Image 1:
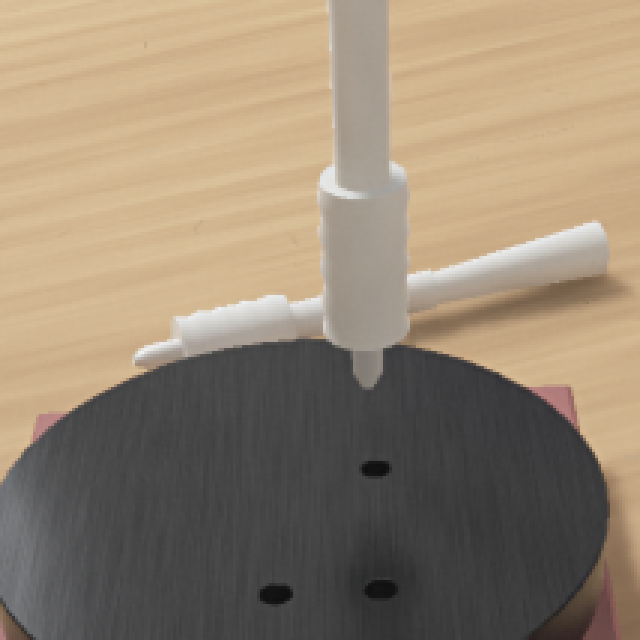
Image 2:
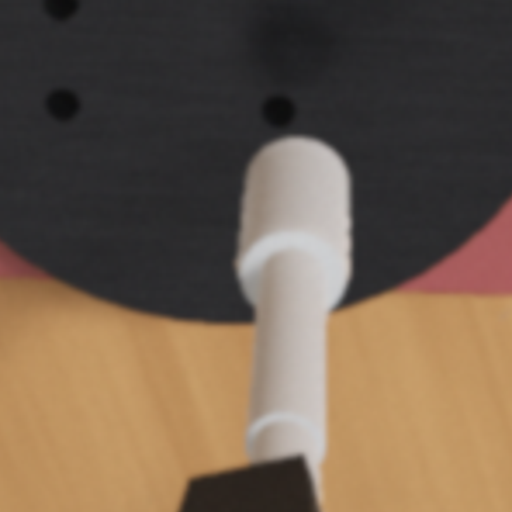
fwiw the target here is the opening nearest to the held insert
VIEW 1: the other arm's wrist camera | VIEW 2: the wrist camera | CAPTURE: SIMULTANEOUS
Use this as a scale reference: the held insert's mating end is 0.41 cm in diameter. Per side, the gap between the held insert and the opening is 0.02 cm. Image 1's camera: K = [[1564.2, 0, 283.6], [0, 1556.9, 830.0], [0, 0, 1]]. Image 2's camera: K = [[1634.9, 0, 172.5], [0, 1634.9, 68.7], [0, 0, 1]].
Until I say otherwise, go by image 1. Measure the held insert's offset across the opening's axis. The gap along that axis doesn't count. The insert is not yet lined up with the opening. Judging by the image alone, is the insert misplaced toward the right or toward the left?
Toward the left
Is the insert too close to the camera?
No.
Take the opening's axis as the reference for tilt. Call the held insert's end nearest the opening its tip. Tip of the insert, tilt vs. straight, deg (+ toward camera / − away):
-2°
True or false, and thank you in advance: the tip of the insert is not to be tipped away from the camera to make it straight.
True
